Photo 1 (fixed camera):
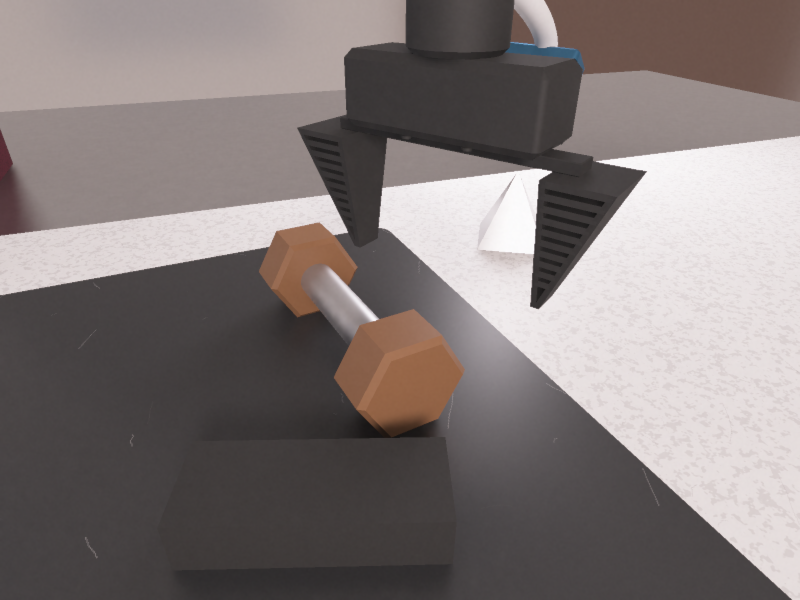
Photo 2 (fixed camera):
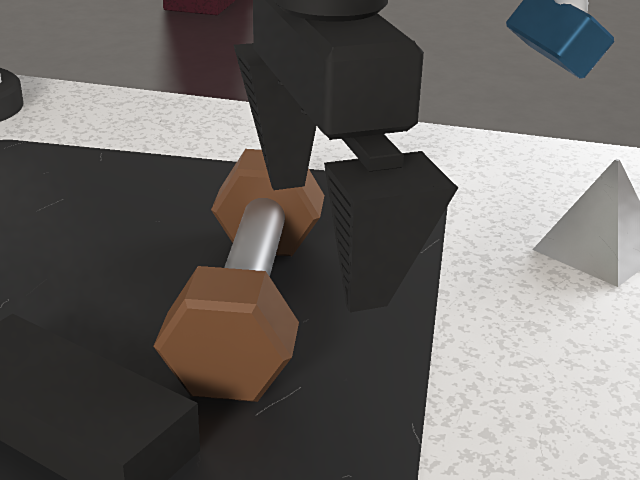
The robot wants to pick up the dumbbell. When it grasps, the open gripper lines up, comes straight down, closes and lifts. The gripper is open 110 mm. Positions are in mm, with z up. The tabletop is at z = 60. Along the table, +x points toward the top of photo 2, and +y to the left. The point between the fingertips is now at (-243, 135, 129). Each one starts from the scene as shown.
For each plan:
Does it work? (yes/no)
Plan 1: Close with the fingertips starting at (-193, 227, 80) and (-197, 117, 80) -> yes
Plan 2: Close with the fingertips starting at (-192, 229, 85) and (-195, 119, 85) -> yes
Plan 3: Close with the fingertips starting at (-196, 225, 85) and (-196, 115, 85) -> yes
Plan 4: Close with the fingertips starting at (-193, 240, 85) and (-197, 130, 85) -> yes
